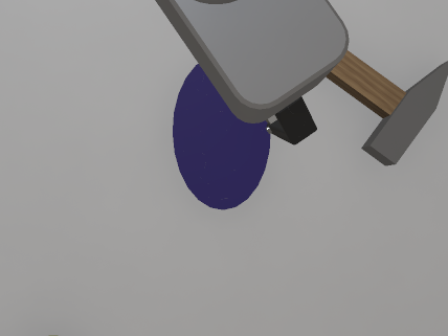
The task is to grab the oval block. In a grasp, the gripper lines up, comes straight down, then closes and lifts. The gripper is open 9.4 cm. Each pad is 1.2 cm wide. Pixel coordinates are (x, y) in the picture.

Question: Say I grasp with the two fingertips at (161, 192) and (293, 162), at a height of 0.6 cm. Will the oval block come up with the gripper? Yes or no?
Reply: Yes
